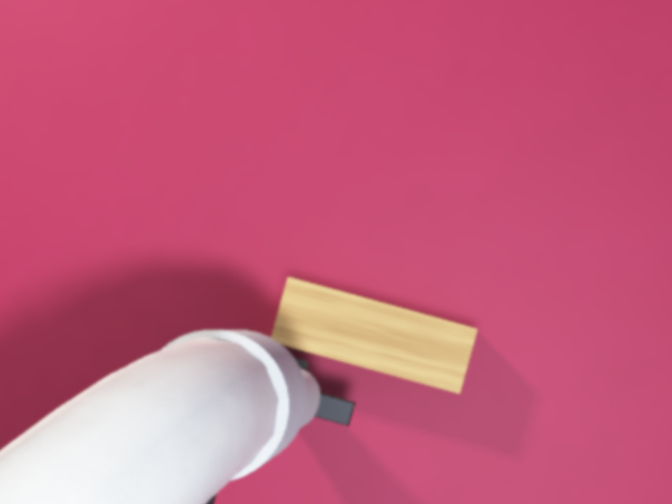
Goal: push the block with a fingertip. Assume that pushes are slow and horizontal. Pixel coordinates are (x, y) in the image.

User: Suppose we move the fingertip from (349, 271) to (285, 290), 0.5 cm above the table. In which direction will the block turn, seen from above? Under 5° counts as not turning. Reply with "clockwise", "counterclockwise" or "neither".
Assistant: counterclockwise
